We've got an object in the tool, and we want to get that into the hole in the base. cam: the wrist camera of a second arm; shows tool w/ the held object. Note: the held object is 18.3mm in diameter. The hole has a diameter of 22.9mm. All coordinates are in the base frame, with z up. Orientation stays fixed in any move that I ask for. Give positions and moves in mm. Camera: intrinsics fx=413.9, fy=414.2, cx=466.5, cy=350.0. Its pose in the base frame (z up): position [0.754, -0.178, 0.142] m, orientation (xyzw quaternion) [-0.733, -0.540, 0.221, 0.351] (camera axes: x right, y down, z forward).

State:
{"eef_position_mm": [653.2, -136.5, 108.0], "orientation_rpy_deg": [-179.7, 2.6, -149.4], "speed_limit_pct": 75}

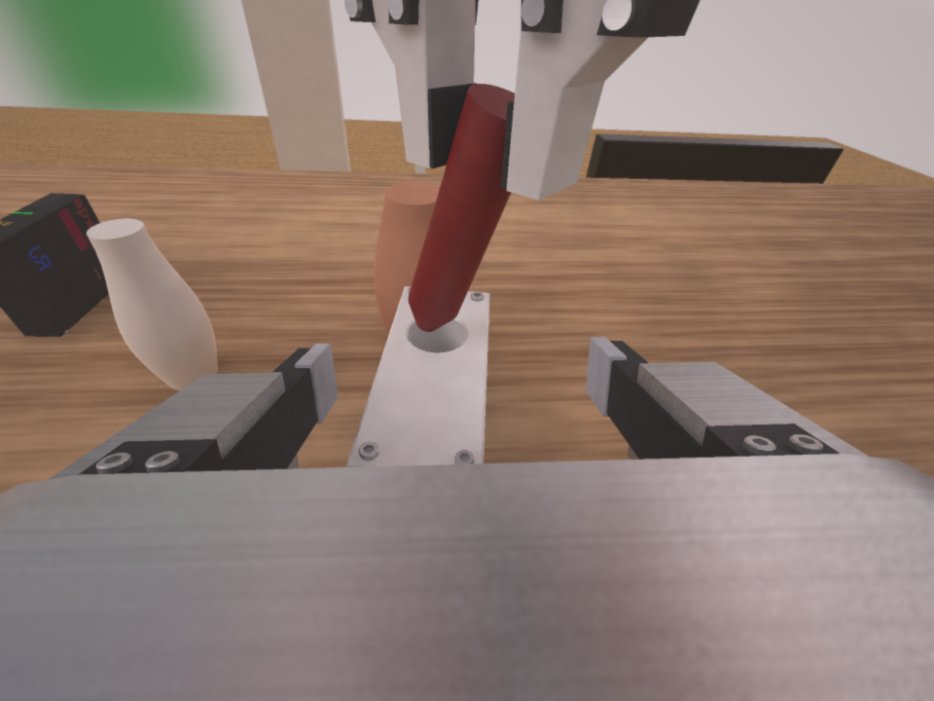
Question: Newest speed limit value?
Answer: 75%

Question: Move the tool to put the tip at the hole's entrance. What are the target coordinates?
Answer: [649.8, -131.5, 100.4]
